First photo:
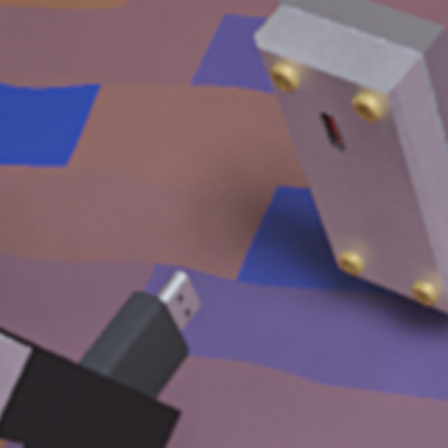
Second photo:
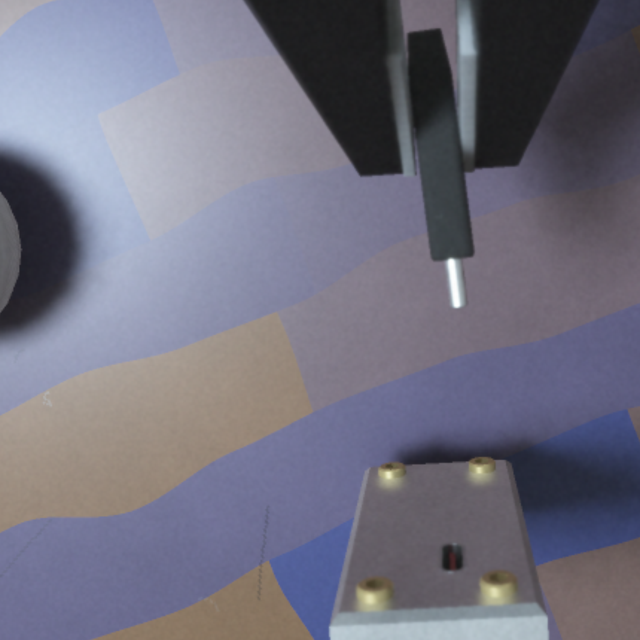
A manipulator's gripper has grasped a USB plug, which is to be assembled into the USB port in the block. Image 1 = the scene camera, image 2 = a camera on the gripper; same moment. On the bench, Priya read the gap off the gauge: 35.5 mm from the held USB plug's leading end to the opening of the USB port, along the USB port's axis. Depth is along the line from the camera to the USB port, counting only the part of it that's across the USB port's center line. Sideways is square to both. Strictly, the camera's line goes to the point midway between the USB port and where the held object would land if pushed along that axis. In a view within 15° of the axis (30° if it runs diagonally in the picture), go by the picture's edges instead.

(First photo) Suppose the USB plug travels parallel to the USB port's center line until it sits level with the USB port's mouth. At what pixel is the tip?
(319, 134)

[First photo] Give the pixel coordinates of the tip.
(189, 287)

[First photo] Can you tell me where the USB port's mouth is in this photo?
(332, 131)

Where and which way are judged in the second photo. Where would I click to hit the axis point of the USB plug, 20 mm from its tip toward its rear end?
(440, 161)

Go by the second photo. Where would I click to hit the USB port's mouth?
(452, 557)

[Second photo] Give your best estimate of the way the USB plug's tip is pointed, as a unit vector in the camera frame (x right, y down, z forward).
[0.13, 0.99, 0.07]

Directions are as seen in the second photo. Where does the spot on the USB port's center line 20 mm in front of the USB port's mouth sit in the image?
(442, 417)

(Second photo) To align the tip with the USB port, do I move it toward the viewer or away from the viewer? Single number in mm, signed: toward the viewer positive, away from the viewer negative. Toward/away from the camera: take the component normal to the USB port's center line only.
+2.1

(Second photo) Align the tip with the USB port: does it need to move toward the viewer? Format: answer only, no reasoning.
yes

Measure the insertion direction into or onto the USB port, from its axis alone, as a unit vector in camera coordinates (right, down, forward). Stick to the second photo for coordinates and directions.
[0.07, 1.00, 0.07]

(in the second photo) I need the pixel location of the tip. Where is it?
(458, 303)

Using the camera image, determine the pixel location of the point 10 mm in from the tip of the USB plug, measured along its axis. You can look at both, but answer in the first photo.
(152, 335)

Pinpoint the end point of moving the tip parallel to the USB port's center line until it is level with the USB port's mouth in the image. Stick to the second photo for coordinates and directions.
(474, 549)

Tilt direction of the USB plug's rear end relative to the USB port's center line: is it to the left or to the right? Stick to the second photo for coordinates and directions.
left

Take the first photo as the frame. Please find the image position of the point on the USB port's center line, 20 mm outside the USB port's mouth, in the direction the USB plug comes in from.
(260, 216)

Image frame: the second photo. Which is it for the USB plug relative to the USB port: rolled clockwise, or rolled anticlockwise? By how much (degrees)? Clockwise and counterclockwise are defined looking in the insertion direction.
0 degrees
